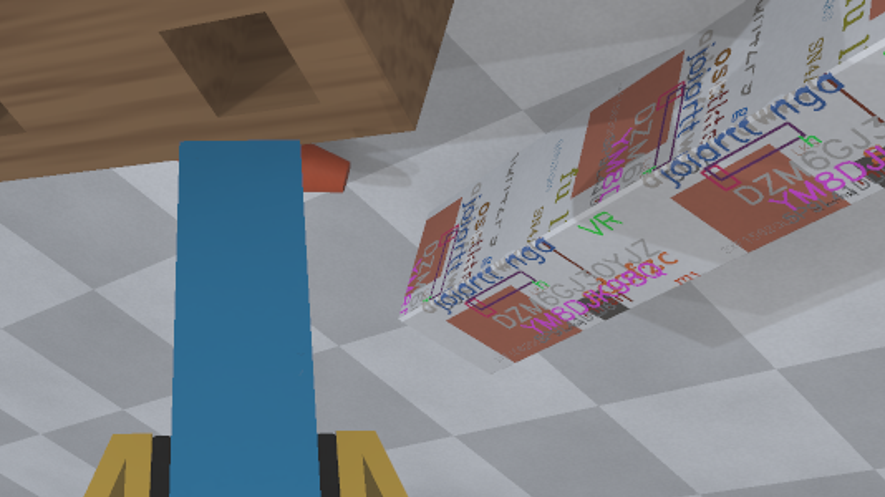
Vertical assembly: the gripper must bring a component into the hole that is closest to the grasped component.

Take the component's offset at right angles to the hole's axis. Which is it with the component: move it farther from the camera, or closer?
Move it closer to the camera, 8 mm.
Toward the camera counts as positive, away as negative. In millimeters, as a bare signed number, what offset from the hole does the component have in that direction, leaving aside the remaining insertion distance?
-8
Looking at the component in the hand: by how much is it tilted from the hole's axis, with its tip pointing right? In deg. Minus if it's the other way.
-13
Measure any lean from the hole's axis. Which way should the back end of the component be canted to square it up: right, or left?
It should be canted left.
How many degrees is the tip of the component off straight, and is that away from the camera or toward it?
17°, away from the camera
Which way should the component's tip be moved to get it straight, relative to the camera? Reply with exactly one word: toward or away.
toward
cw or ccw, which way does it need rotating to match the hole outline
ccw
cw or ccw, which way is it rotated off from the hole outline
cw
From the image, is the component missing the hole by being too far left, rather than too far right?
No
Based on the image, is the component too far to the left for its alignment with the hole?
No
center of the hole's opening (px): [240, 67]
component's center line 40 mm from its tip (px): [243, 415]
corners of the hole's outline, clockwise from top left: [158, 31], [265, 11], [320, 103], [217, 117]
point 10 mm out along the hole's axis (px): [218, 125]
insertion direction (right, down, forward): [0.28, -0.86, 0.42]
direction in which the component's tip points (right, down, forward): [-0.02, -0.78, 0.63]
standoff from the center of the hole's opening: 12 mm
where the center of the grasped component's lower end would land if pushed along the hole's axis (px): [264, 120]
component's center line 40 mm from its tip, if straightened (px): [147, 443]
